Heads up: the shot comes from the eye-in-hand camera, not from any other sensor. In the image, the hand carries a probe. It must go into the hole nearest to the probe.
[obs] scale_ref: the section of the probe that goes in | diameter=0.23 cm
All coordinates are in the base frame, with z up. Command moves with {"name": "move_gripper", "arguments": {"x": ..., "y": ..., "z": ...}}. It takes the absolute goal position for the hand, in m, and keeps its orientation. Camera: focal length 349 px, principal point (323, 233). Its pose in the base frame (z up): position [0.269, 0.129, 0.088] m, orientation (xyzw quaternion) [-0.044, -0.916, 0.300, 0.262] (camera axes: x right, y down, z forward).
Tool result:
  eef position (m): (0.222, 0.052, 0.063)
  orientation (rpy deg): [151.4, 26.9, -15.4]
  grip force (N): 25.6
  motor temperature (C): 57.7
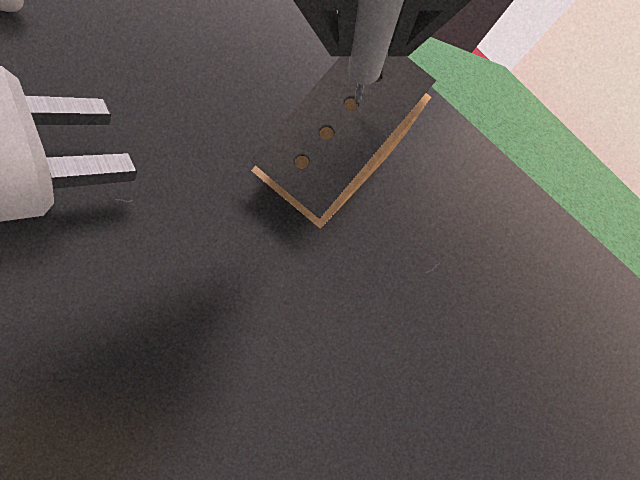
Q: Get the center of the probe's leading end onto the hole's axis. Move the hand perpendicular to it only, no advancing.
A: {"name": "move_gripper", "arguments": {"x": 0.223, "y": 0.049, "z": 0.064}}
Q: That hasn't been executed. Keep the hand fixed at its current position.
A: {"name": "move_gripper", "arguments": {"x": 0.222, "y": 0.052, "z": 0.063}}
